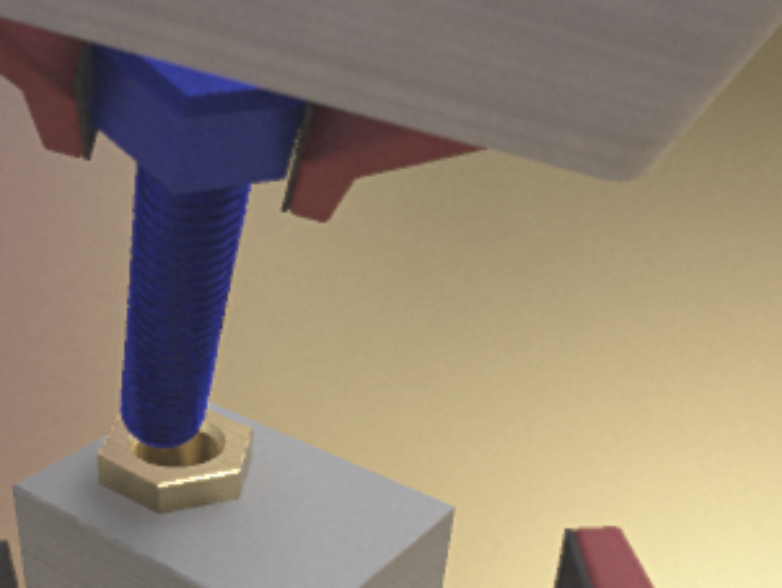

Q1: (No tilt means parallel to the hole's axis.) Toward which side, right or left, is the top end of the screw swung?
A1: right

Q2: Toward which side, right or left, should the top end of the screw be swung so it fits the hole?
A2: left

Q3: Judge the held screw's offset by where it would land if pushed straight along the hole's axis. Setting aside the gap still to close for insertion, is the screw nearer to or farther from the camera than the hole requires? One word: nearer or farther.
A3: nearer

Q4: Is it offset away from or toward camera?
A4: Toward

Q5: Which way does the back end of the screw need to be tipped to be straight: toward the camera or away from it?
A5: The back end needs to be tipped away from the camera.

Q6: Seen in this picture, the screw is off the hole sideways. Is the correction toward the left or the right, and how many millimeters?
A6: Toward the right, 3 mm

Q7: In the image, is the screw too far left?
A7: Yes

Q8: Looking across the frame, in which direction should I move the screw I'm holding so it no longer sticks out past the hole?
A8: To the right.
